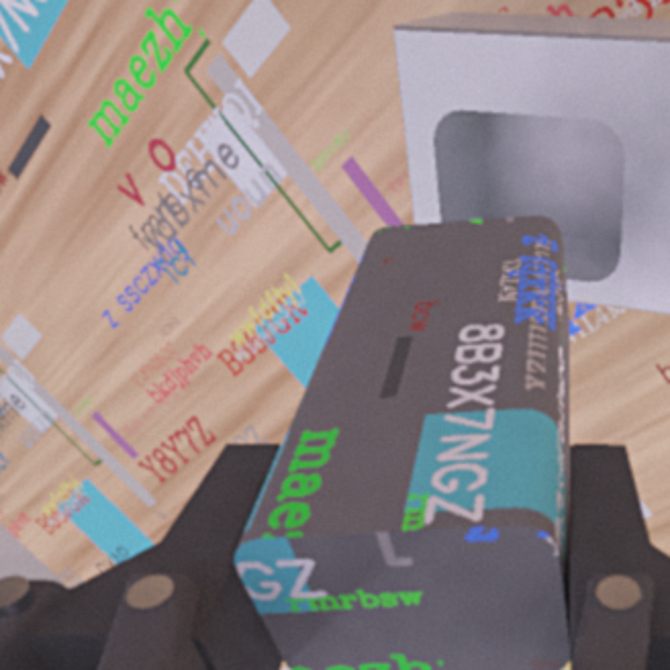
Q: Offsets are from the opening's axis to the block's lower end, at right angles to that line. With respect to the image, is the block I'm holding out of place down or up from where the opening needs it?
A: down
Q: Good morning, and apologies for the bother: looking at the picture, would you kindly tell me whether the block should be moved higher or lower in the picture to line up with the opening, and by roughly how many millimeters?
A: Higher, by 10.2 mm
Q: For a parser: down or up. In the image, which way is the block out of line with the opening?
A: down
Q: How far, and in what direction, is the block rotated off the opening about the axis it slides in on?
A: 3 degrees counterclockwise
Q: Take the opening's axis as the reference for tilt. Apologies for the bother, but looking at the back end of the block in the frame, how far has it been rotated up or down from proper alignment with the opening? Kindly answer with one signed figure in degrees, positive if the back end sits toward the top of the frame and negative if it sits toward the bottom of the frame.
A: -6°
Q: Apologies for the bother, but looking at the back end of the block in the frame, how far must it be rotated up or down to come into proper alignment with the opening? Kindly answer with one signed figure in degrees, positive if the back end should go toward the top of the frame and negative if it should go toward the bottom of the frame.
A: +6°
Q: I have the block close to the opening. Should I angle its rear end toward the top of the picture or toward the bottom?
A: Top
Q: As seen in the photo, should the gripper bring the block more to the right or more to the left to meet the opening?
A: It should bring it more to the right.
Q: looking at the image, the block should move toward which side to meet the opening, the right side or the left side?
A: the right side
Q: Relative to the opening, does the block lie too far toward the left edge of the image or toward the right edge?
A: It lies too far toward the left edge.
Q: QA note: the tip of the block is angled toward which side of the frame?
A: Left
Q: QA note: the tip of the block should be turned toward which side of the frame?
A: Right
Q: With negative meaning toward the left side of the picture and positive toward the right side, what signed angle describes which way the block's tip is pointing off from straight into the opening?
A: -18°
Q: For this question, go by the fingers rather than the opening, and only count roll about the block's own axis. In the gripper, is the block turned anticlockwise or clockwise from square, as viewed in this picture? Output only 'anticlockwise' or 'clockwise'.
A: anticlockwise
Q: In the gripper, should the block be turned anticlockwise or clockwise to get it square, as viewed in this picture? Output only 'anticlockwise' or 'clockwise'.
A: clockwise
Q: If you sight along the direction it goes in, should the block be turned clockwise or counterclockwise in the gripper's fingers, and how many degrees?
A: Clockwise, 4 degrees
